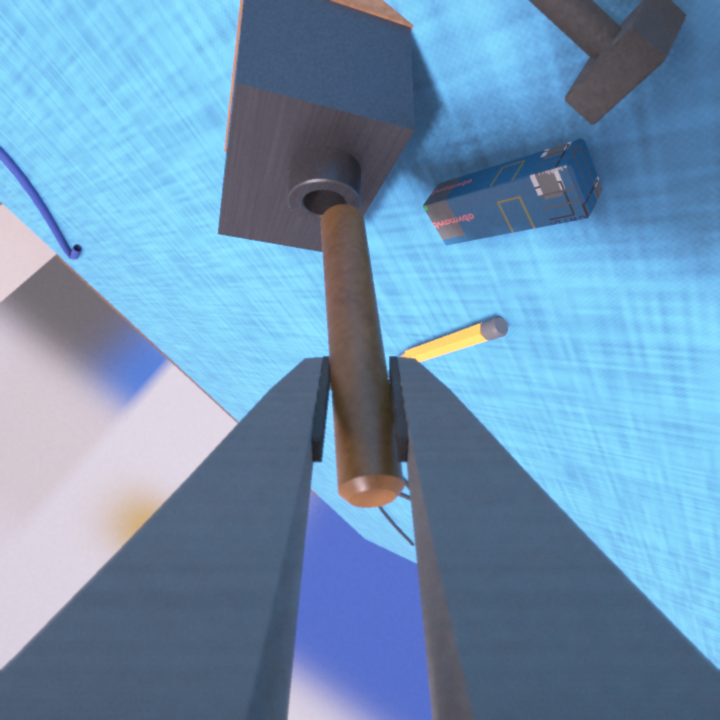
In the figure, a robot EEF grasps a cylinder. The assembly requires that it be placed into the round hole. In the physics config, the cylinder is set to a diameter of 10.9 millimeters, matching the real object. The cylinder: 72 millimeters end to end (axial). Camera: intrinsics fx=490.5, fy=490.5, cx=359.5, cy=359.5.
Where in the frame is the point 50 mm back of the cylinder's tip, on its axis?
(360, 383)
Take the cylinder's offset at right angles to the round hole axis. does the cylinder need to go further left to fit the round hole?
yes
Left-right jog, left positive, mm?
5 mm
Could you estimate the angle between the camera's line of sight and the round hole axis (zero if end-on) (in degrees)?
55 deg
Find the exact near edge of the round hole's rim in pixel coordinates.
(324, 190)
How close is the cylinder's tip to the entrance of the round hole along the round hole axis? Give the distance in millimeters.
7 mm
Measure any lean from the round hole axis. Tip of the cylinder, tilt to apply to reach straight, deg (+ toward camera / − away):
20°
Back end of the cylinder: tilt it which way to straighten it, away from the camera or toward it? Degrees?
Away from the camera, 20°
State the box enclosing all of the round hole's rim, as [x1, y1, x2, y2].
[302, 190, 345, 216]
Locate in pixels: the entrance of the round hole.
(324, 204)
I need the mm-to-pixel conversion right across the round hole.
3.8
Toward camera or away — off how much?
5 mm toward the camera.
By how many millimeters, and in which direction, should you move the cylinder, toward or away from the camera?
5 mm away from the camera
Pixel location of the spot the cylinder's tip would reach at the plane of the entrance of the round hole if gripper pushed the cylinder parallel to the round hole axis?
(342, 193)
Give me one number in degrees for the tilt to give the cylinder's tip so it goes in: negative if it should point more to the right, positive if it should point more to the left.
-4°
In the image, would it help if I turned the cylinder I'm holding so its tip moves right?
Yes
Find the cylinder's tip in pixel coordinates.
(342, 219)
